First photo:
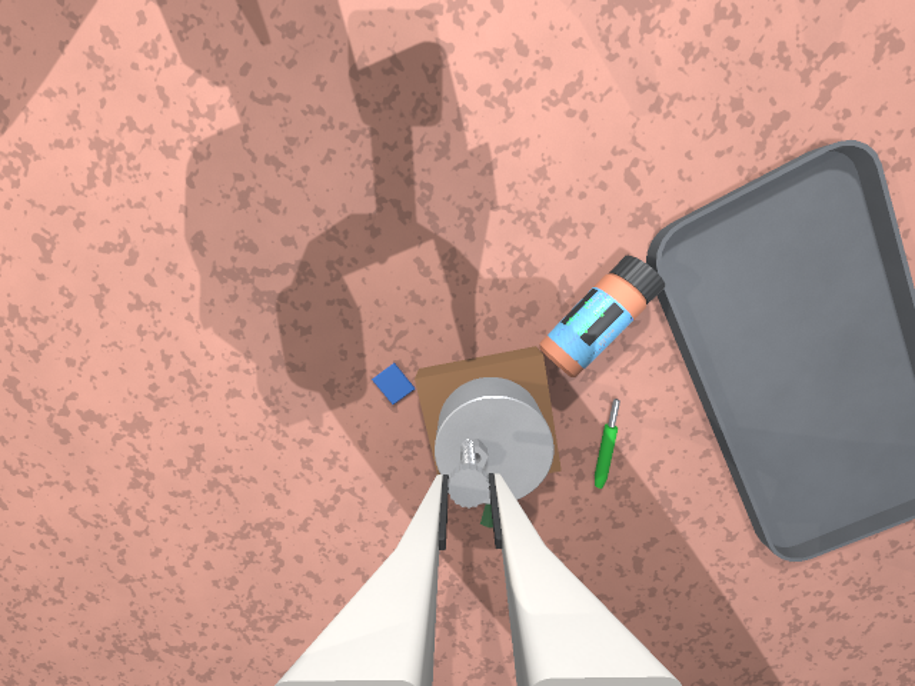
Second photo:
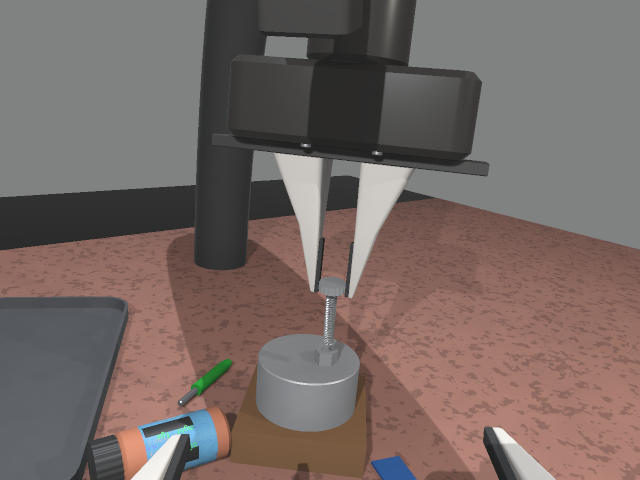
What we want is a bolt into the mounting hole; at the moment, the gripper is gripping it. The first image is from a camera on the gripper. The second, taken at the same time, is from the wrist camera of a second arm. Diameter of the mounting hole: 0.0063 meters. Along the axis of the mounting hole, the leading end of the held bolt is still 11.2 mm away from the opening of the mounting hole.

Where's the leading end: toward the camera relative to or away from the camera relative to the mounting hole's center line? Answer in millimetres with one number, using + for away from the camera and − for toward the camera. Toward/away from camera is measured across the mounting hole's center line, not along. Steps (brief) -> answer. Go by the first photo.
The first photo: leading end at (468, 445), mounting hole at (474, 458)
The second photo: leading end at (328, 342), mounting hole at (326, 349)
Let g be the gap along the axis, d the offset away from the first photo's camera, and s the offset to the right in the first photo
s ≈ -2.6 mm
In the first photo it looks -5.5 mm out along the axis: 0.51 g + 0.86 d + 0.01 s = -5.5
In the second photo it looks 3.8 mm out along the axis: 0.89 g + 0.46 d + 0.08 s = 3.8
Solving: g = 11.2 mm, d = -13.0 mm
Final answer: -13.0
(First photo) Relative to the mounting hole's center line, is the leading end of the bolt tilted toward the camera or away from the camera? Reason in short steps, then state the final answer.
If it were straight, the bolt would be seen about 29° from end-on
It's seen about 23° from end-on
Its rear end leans 29 - 23 = 6° toward the camera, so its leading end points away from the camera
Final answer: Away
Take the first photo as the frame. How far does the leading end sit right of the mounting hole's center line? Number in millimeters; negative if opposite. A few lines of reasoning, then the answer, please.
Leading end at (468, 445), mounting hole at (474, 458)
Gap along the axis ≈ 11.2 mm
Pushed straight in, it lands at (467, 433)
Its miss has a component of 5.5 px left
Scale that way ≈ 2.11 px/mm
Offset = 5.5 / 2.11 = 2.6 mm
Final answer: -2.6
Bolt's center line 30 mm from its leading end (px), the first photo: (468, 479)
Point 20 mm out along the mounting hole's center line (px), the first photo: (475, 483)
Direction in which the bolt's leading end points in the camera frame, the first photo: [0.02, -0.12, 0.99]
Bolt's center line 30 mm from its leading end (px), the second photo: (331, 293)
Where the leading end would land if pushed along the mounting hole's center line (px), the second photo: (326, 360)
